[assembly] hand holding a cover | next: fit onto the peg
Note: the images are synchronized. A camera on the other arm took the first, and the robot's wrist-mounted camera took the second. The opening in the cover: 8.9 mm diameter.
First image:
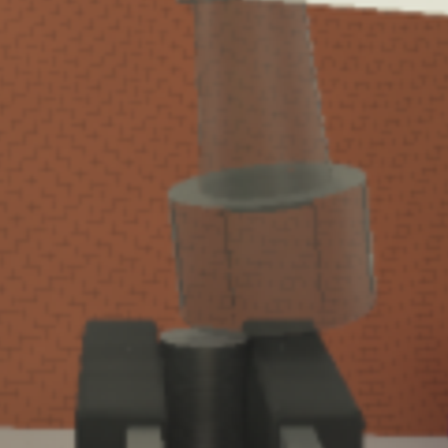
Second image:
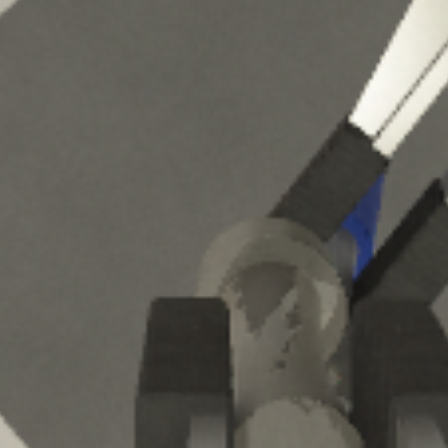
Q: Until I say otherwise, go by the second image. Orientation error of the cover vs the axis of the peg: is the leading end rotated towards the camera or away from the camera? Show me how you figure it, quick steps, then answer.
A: Leading end at [267, 286]
50 mm back along its center line: [286, 409]
If it were straight, that would be at [216, 408]
The difference has a component of 21.5 px towards the camera
At about 9.42 px/mm, that's 21.5 / 9.42 = 2.3 mm
Its tail end leans asin(2.3 / 50) = 3° that way, so its leading end points away from the camera
Answer: away
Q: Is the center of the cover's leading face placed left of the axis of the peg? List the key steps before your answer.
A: Leading end at [267, 286], peg at [314, 311]
Gap along the axis ≈ 2.8 mm
Pushed straight on, it lands at [269, 281]
Its miss has a component of 52.2 px left
Scale that way ≈ 7.33 px/mm
Offset = 52.2 / 7.33 = 7.1 mm
Answer: yes
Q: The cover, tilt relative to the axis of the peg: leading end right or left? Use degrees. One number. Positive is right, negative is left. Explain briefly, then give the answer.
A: Leading end at [267, 286]
50 mm back along its center line: [286, 409]
If it were straight, that would be at [216, 408]
The difference has a component of 67.0 px right
At about 9.89 px/mm, that's 67.0 / 9.89 = 6.8 mm
Its tail end leans asin(6.8 / 50) = 8° that way, so its leading end points left
Answer: -8
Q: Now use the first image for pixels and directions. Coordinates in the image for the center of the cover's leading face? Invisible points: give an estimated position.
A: [277, 307]
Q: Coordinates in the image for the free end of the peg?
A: [203, 336]
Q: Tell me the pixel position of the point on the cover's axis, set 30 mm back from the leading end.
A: [248, 5]
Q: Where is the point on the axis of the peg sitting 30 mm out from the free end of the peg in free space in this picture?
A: [205, 31]
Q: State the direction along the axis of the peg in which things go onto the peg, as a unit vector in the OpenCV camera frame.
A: [0.00, 0.99, 0.10]
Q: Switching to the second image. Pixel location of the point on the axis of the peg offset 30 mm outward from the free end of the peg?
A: [295, 379]
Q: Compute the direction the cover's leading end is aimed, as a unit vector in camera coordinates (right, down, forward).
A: [-0.02, -0.13, 0.99]
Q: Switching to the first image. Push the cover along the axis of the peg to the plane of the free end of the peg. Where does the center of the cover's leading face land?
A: [277, 335]
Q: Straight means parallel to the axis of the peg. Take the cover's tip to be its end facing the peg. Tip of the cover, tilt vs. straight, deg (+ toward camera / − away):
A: -6°
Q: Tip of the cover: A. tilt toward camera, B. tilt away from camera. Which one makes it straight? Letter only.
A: A
